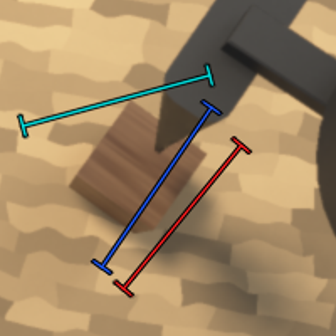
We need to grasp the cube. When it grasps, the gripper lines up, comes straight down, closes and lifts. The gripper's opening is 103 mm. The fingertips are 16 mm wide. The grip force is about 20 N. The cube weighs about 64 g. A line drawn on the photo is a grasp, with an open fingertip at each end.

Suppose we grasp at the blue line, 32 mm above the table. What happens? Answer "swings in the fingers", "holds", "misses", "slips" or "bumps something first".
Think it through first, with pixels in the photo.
Open fingertips: (101, 266) and (211, 107)
Way in: clear.
The fingers overlap it by 15 mm from their tips.
Width at the pads: 47 mm
Once gripped, the pads press on it head-on.
Weight: about 64 g
Center of mass: (132, 171), 15 mm horizontally from the middle of where it's gripped
The pads can hold that.
Answer: holds
